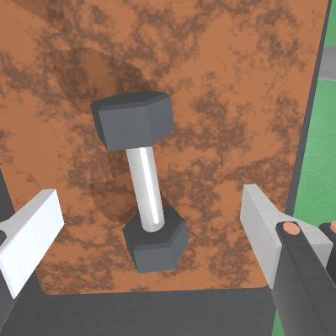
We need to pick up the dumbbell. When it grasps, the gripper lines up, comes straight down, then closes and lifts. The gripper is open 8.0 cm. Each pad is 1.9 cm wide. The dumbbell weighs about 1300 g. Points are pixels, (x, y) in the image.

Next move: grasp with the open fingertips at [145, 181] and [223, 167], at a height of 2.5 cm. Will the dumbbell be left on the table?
Yes.
